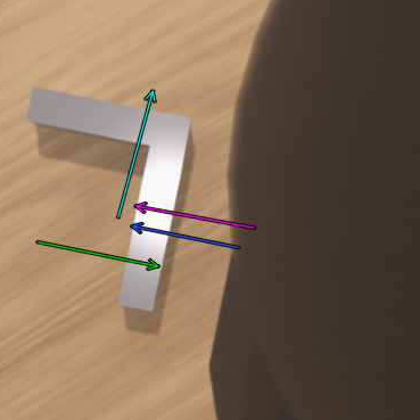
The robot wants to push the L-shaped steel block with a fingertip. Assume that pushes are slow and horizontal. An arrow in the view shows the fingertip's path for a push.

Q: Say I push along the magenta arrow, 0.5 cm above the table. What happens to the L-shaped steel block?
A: It slides, and turns clockwise by about 10° (seen from above).
